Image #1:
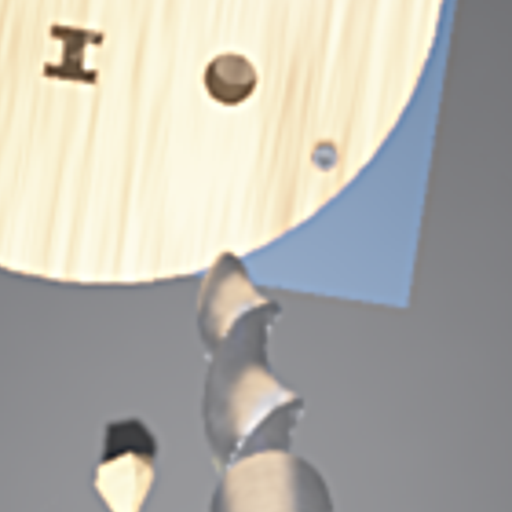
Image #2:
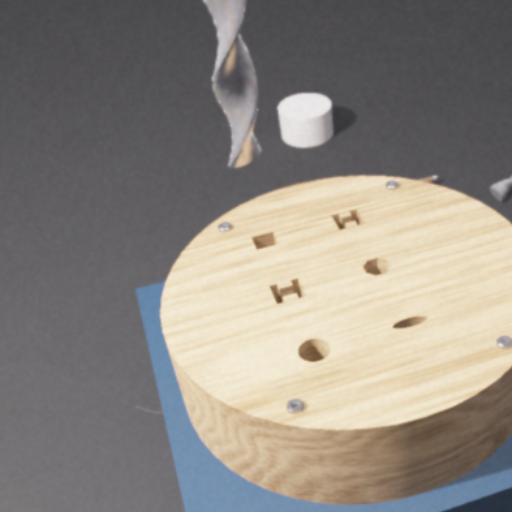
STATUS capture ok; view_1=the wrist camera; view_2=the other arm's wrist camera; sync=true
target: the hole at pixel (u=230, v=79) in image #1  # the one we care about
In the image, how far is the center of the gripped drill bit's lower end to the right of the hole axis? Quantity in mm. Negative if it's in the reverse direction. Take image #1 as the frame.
6.9

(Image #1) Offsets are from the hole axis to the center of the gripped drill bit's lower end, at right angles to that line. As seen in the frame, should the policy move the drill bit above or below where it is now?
Above

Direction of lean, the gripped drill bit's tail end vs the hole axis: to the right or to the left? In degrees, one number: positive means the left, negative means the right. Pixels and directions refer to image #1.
-7

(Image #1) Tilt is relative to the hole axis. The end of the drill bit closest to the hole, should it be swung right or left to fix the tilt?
It should be swung right.

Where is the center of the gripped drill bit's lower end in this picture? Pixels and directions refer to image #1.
(234, 285)

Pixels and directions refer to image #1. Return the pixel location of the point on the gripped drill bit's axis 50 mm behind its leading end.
(261, 451)

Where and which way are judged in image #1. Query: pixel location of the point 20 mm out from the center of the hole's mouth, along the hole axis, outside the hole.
(223, 95)

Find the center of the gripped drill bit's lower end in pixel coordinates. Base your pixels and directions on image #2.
(244, 157)

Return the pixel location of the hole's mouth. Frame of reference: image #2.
(314, 350)

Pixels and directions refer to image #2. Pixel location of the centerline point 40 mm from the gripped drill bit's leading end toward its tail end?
(226, 23)

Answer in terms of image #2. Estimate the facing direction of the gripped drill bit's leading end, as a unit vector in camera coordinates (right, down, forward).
[0.00, 0.67, 0.74]

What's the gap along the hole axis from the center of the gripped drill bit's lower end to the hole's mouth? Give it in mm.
90.0 mm

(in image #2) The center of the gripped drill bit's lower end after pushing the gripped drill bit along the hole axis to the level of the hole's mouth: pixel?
(283, 378)

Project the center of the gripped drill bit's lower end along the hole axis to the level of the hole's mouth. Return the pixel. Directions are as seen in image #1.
(261, 147)
